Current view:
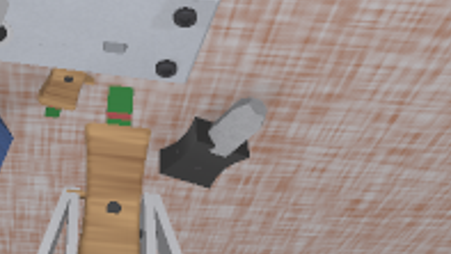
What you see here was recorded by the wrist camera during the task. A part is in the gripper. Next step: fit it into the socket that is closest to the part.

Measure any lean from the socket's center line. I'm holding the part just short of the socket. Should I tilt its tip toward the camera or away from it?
Away from the camera.
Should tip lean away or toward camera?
away
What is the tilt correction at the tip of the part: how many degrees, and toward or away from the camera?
19° away from the camera
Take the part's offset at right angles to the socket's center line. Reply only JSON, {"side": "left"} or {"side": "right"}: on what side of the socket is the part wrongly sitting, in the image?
{"side": "right"}
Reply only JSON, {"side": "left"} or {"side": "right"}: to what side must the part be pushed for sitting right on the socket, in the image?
{"side": "left"}
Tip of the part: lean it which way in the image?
Left
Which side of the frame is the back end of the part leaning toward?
Left
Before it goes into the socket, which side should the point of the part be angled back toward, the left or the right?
It should be angled back toward the left.
